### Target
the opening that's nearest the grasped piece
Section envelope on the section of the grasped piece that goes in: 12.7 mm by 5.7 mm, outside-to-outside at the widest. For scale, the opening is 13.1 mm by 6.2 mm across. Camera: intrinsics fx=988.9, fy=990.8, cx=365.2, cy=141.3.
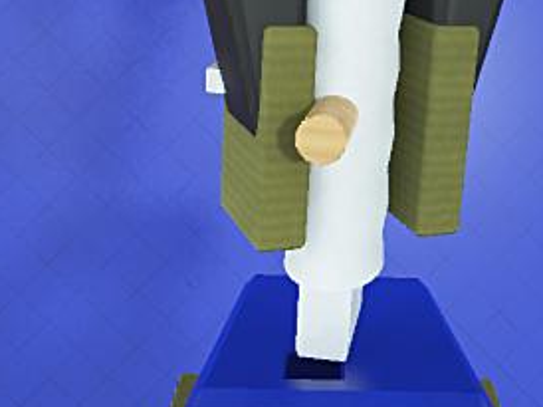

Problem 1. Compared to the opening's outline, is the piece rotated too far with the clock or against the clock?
with
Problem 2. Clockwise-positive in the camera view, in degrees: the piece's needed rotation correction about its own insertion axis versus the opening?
-8°
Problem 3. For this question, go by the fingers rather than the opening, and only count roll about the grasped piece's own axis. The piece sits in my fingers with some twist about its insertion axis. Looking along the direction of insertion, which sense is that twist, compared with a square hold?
Clockwise
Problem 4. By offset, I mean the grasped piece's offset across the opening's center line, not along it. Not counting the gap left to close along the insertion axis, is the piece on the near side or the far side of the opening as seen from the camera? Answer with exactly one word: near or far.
far
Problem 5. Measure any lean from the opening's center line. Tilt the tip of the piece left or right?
Right
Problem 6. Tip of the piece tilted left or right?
Left
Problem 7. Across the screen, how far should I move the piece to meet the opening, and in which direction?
1.8 mm to the left
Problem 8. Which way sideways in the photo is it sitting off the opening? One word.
right
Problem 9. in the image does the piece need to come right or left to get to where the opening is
left
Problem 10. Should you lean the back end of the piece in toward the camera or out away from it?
away
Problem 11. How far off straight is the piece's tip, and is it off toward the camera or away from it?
15°, away from the camera
